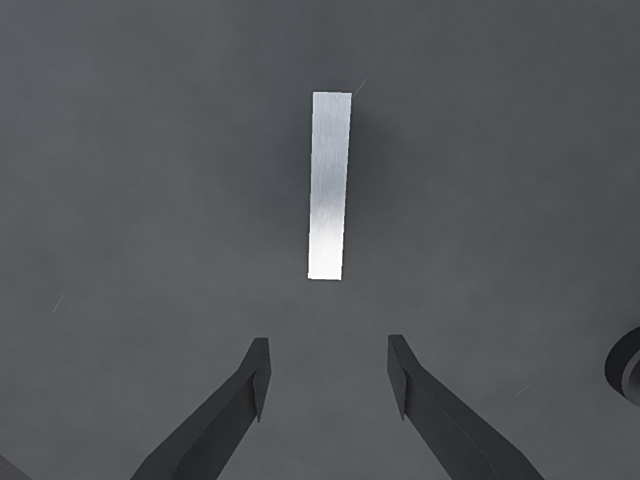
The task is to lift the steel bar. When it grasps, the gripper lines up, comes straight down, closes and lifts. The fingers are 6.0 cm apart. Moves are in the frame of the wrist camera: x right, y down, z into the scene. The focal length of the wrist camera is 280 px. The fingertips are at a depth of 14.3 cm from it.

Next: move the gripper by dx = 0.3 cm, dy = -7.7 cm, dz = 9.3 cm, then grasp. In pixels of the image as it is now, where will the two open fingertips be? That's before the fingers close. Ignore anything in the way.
[293, 218] and [364, 216]

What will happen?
It's held firmly, and lifts cleanly.
